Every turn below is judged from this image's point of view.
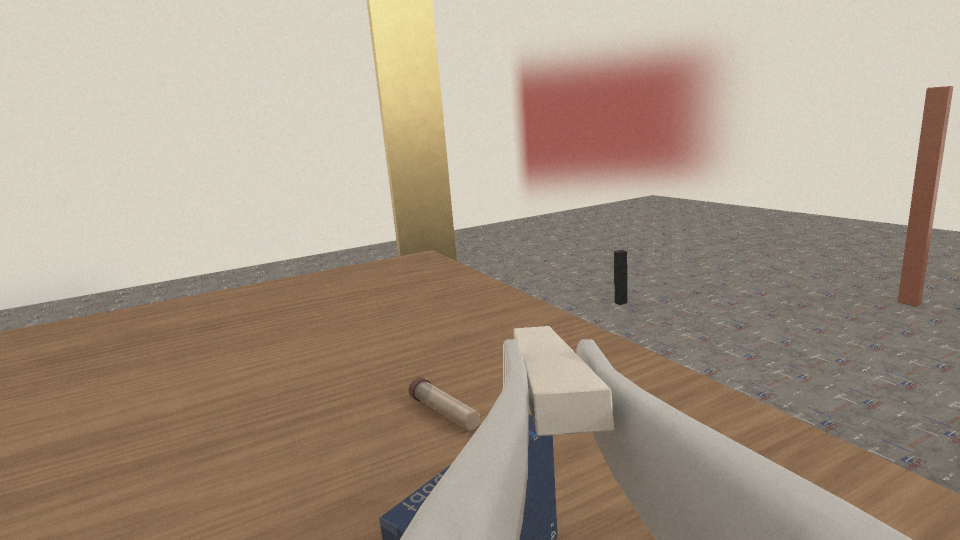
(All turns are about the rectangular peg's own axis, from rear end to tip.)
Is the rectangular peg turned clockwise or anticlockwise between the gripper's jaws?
anticlockwise
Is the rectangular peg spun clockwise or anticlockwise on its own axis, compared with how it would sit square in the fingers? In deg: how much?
4.3 degrees anticlockwise
